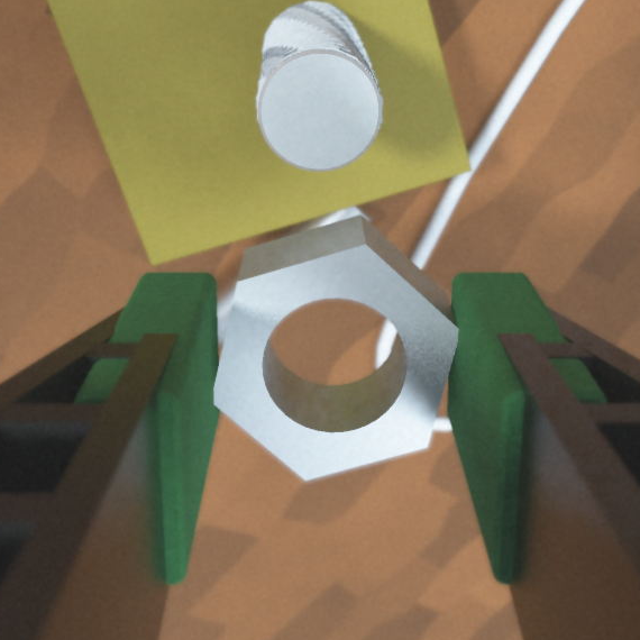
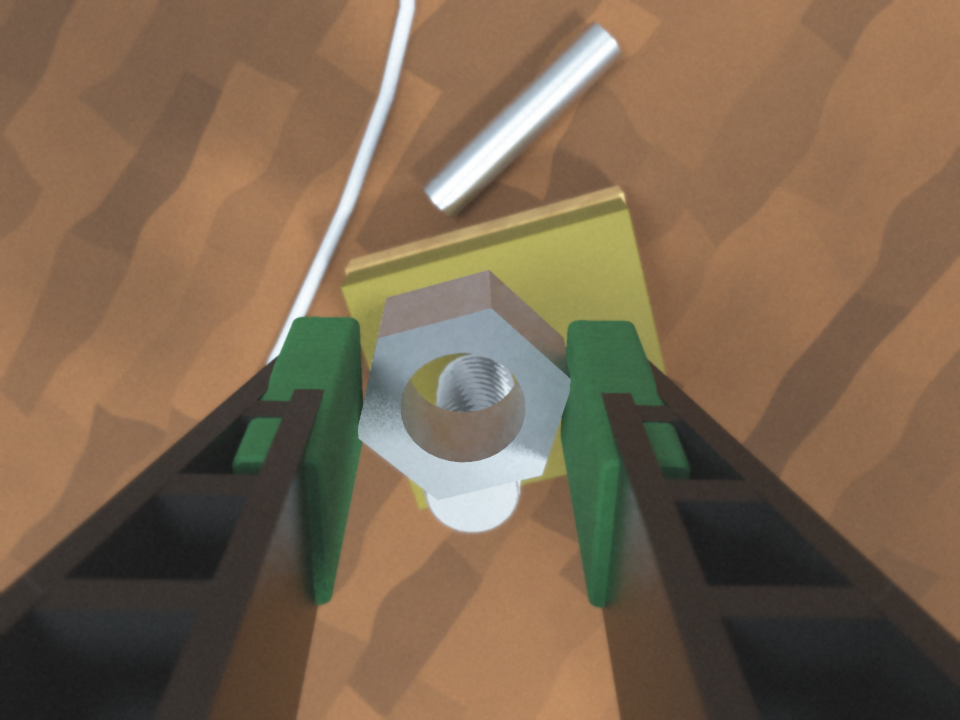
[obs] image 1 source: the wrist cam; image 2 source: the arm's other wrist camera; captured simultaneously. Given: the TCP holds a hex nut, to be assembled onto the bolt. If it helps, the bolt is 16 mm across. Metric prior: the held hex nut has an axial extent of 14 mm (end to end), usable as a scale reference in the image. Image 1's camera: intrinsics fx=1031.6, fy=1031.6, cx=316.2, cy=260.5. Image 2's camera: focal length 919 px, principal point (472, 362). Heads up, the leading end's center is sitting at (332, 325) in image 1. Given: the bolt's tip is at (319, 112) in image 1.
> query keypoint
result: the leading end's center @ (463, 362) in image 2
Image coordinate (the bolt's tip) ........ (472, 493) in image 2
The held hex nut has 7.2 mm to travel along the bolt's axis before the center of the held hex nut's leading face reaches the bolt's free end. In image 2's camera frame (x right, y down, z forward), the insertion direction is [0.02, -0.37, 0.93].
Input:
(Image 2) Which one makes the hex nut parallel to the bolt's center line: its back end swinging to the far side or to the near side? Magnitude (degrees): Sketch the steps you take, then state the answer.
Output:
If it were straight, the hex nut would be seen about 22° from end-on
It's seen about 27° from end-on
Its back end leans 27 - 22 = 5° to the far side, so its leading end points to the near side
=> Near side, 5°

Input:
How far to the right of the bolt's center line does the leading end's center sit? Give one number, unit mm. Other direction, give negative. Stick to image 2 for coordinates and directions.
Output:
-2.5

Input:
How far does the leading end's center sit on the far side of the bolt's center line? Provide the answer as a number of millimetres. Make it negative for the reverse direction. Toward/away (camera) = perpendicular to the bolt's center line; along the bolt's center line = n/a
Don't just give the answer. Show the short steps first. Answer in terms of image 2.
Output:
Image 2: leading end at (463, 362), bolt at (472, 493)
Image 1: leading end at (332, 325), bolt at (319, 112)
Let g be the gap along the axis, d the offset away from image 2's camera, and s the offset to the right in image 2
s ≈ -2.5 mm
In image 2 it looks -18.5 mm out along the axis: 0.5 g + 0.87 d + 0.01 s = -18.5
In image 1 it looks 26.5 mm out along the axis: 0.23 g - 0.96 d - 0.16 s = 26.5
Solving: g = 7.3 mm, d = -25.4 mm
=> -25.4

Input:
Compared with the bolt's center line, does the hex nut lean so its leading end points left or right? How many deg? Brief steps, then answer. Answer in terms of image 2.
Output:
Leading end at (463, 362)
10 mm back along its center line: (463, 396)
If it were straight, that would be at (461, 390)
The difference has a component of 2.3 px right
At about 7.46 px/mm, that's 2.3 / 7.46 = 0.3 mm
Its back end leans asin(0.3 / 10) = 2° that way, so its leading end points left
=> Left, 2°
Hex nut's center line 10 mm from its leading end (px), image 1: (334, 354)
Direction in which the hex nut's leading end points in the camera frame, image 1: [0.00, -0.29, 0.96]
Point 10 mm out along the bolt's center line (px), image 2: (470, 526)
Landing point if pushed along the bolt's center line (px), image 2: (465, 345)
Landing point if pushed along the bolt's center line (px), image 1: (330, 301)
